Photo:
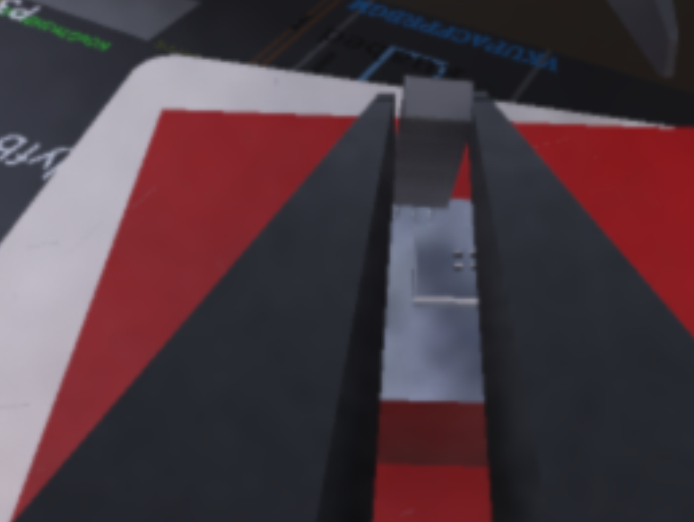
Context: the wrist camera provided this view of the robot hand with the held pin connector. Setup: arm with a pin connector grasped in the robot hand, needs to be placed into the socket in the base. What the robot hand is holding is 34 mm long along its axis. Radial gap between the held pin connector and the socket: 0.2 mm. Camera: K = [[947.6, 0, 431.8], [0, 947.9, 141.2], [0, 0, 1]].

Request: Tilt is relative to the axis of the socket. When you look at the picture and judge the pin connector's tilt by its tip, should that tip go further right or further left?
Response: The tip should go further right.
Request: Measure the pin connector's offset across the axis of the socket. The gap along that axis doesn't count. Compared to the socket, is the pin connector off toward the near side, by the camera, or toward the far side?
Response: Toward the far side, 7 mm.
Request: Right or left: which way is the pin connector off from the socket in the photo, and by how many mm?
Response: Left, 10 mm
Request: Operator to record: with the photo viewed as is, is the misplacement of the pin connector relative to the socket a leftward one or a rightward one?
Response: Leftward
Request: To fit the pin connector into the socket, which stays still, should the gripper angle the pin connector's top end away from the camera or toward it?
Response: Angle the top end 23 degrees away from the camera.
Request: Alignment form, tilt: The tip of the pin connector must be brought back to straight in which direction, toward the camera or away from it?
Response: The tip must be brought back 23° toward the camera.
